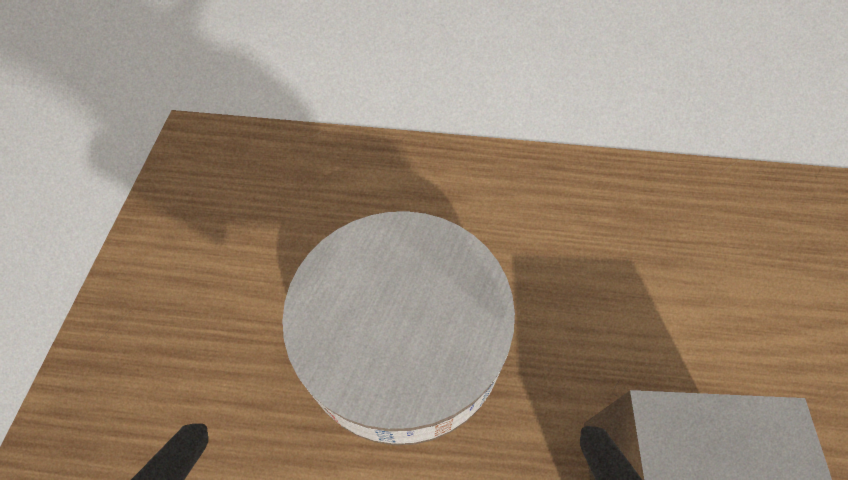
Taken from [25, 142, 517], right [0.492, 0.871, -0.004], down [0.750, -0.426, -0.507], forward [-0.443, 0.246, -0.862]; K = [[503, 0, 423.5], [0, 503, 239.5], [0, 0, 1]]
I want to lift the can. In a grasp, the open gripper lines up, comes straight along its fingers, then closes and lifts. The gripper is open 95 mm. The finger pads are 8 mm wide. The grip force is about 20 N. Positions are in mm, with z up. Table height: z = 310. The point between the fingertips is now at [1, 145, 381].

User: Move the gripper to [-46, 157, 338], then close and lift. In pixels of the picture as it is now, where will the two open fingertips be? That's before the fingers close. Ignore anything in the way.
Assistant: [243, 323] and [495, 325]

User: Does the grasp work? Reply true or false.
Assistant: false

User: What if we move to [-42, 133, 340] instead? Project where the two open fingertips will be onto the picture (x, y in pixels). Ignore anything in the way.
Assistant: [182, 361] and [447, 362]

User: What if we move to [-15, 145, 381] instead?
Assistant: [189, 378] and [542, 381]

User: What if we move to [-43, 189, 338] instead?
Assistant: [324, 290] and [569, 291]

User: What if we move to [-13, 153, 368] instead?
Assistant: [235, 384] and [557, 386]
